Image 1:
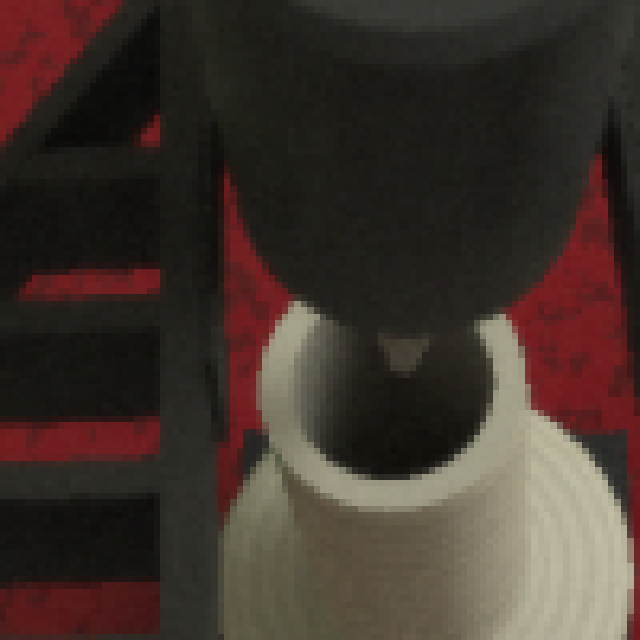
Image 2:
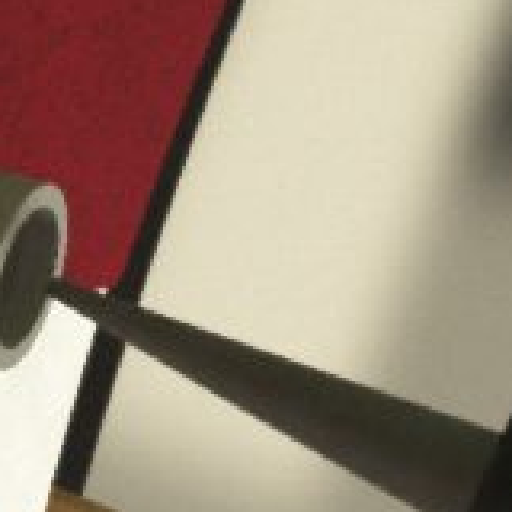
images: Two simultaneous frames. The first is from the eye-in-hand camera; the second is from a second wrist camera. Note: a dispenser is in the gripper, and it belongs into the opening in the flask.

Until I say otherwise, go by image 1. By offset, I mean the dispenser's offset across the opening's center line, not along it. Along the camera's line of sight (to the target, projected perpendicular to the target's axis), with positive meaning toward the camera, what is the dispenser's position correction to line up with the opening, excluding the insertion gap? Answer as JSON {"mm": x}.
{"mm": 0.8}

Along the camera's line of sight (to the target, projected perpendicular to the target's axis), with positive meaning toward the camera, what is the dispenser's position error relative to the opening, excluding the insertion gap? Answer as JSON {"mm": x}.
{"mm": -0.8}
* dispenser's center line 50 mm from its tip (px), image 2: x=484, y=485
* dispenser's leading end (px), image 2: x=52, y=286
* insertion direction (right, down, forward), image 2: [-0.96, -0.27, -0.06]

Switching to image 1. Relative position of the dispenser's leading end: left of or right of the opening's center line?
right

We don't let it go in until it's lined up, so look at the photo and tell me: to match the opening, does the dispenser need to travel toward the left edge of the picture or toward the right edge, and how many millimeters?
Toward the left edge, 1.1 mm
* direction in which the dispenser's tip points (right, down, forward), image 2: [-0.91, -0.40, 0.03]
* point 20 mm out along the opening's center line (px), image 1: x=375, y=281
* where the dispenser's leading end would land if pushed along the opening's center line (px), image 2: x=32, y=280
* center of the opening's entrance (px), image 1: x=392, y=383

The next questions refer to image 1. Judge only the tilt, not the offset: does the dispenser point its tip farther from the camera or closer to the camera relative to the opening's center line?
farther

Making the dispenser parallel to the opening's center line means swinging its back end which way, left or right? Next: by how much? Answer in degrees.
left, 2 degrees

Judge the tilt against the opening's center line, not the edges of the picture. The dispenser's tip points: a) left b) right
a
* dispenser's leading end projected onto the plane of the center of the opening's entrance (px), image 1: x=405, y=370
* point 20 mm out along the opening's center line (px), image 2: x=203, y=328
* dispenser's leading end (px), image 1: x=403, y=359
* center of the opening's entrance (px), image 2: x=27, y=277

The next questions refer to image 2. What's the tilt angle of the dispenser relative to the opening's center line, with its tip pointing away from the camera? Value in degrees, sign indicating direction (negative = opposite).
5

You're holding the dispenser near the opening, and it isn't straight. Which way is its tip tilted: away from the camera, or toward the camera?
away
